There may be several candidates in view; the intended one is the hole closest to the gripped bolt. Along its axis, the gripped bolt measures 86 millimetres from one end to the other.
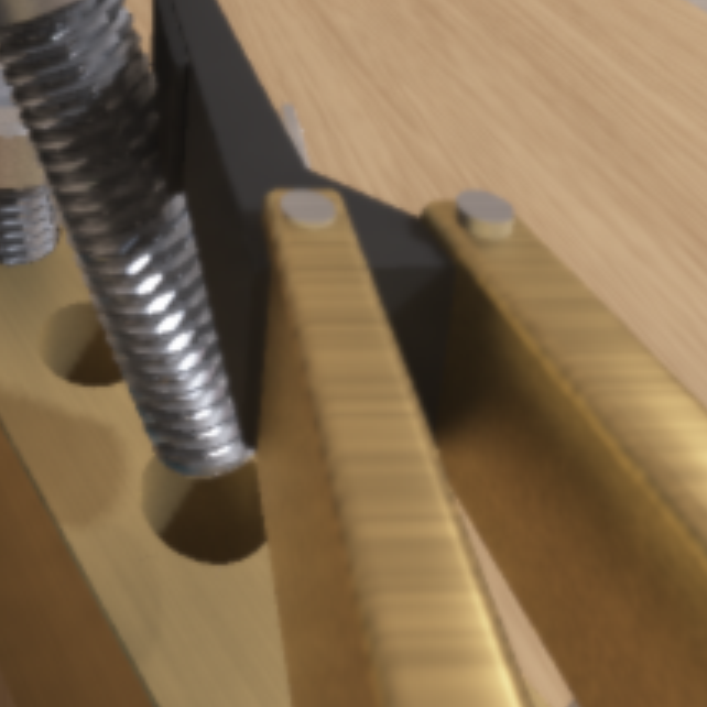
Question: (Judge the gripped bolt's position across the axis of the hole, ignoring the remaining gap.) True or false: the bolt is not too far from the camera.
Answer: True

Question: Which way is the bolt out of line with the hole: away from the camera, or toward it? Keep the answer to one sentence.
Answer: It is out of line toward the camera.

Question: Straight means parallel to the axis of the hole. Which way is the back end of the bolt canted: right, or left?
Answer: It's canted left.

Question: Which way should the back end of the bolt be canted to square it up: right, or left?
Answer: It should be canted right.

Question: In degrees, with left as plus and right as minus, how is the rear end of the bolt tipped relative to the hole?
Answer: +21°
